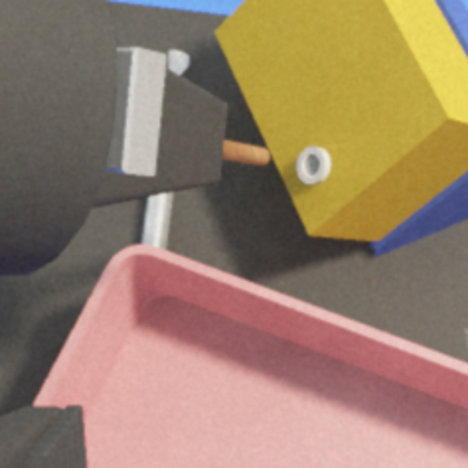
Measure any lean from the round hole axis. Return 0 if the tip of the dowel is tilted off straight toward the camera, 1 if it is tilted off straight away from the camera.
1
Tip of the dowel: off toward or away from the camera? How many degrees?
Away, 6°
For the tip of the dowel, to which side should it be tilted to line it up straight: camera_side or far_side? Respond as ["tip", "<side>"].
["tip", "camera_side"]
